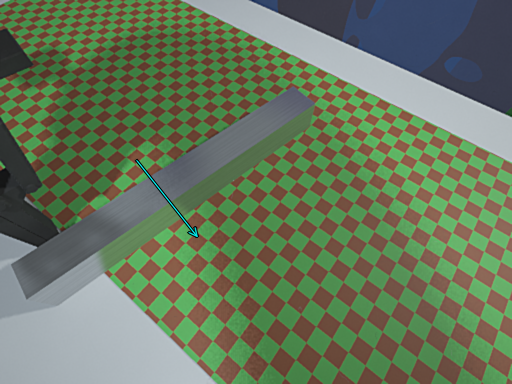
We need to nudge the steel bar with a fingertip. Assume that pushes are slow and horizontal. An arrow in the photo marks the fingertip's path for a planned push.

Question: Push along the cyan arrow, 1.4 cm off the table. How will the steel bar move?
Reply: It slides, and turns counterclockwise by about 30° (seen from above).
